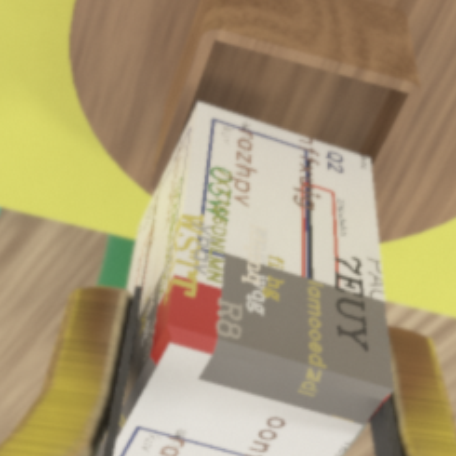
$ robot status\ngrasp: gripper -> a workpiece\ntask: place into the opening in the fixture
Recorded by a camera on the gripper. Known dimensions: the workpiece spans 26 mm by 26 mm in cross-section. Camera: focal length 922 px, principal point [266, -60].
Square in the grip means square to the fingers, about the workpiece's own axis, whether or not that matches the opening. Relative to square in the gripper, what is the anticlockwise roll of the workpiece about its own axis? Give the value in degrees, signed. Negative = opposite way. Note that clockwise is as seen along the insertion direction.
-12.3

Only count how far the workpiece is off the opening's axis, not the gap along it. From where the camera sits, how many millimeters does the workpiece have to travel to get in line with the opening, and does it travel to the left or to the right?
4.1 mm, to the right

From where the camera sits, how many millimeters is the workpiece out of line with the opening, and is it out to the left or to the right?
4.1 mm, to the left

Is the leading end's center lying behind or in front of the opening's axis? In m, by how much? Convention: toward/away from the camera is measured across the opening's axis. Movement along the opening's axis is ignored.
behind, 0.0054 m

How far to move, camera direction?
5.4 mm toward the camera.

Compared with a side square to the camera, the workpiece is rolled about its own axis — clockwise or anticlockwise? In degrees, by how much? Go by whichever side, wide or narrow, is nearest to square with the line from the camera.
clockwise, 19.4°

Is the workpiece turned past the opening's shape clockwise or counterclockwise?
clockwise
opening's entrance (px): [281, 141]
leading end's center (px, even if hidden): [251, 188]
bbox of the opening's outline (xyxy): [162, 39, 409, 230]
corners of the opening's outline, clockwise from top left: [214, 39], [409, 93], [339, 230], [162, 185]
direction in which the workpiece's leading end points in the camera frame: [0.03, -0.49, 0.87]
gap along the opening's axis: 0.0045 m
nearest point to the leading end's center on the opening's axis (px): [280, 162]
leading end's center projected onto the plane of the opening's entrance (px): [252, 167]
